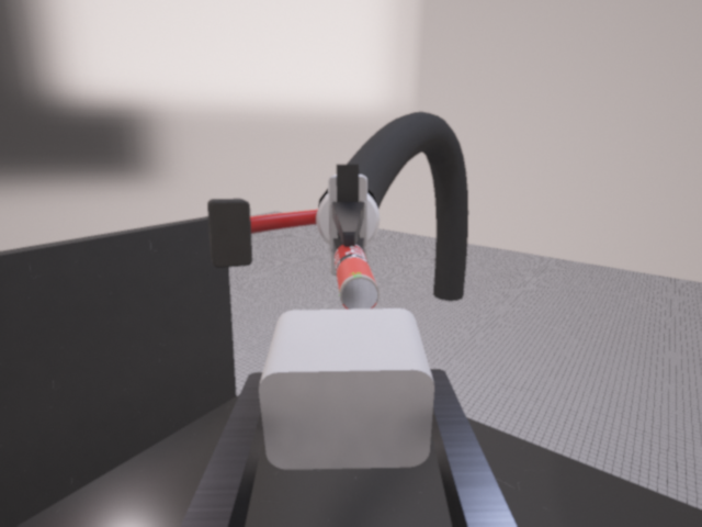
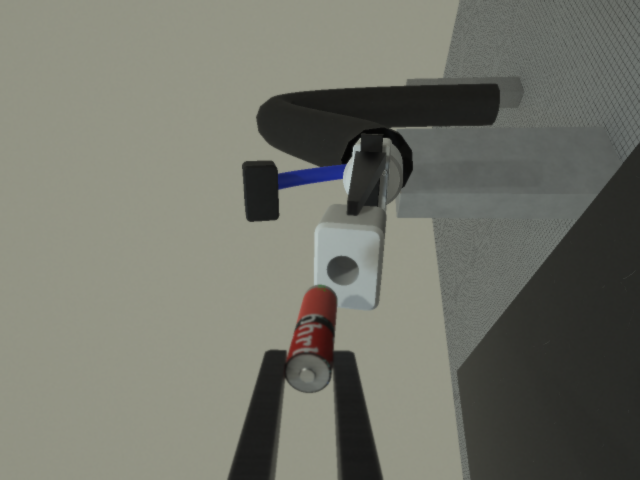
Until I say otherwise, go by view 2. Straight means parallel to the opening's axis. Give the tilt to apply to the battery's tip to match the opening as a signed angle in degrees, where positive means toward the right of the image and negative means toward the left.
+5°

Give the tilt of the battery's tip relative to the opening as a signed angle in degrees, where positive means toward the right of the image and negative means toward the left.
-5°

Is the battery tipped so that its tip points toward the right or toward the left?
Its tip points toward the left.

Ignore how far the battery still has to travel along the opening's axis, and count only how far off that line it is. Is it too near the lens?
No

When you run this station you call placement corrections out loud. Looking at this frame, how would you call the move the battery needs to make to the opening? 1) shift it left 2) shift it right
2

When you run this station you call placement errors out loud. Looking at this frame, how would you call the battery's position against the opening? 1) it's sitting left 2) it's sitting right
1

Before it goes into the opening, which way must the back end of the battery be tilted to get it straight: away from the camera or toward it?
The back end must be tilted 5° away from the camera.
